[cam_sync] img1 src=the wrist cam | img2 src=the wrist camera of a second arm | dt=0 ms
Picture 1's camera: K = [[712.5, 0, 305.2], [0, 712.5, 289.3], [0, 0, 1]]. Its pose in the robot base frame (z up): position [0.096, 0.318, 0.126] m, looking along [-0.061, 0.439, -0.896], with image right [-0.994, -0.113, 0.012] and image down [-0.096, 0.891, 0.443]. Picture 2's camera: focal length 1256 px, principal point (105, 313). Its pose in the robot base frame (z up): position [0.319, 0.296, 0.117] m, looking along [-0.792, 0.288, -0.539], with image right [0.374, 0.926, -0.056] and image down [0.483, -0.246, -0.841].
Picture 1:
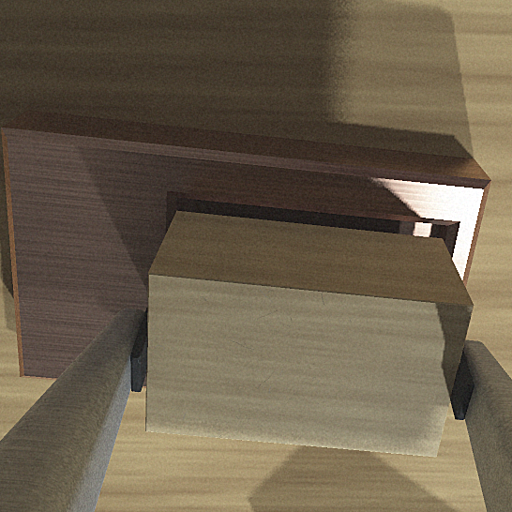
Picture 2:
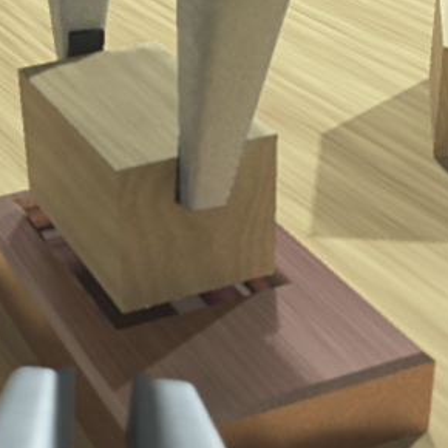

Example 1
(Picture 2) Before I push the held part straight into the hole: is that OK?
Yes. It's lined up and straight, so guide it straight in.

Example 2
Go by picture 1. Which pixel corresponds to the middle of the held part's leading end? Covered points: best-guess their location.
(302, 294)

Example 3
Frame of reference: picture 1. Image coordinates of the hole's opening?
(305, 290)

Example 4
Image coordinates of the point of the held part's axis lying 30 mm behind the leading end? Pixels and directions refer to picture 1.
(302, 363)

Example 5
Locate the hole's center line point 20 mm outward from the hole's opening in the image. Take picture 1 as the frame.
(306, 332)

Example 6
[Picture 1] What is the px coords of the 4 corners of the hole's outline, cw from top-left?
(175, 200), (450, 228), (419, 369), (170, 346)

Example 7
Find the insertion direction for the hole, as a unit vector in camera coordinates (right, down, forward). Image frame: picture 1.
[-0.01, -0.44, 0.90]

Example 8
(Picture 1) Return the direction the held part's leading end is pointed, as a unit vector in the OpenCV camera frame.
[0.00, -0.44, 0.90]

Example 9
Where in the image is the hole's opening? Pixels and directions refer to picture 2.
(142, 238)

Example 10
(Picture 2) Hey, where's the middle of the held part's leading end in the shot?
(144, 232)

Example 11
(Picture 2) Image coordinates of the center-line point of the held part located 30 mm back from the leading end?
(139, 110)

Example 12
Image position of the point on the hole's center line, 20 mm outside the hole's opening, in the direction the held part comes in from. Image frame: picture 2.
(138, 159)

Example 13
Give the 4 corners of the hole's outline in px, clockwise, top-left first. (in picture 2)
(21, 201), (162, 168), (279, 281), (117, 324)

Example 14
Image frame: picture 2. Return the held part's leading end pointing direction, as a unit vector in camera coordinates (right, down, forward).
[0.05, 0.84, 0.54]

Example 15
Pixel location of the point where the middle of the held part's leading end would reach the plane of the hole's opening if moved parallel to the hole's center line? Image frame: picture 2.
(144, 239)

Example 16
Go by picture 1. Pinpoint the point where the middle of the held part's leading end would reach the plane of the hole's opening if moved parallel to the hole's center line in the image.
(302, 291)
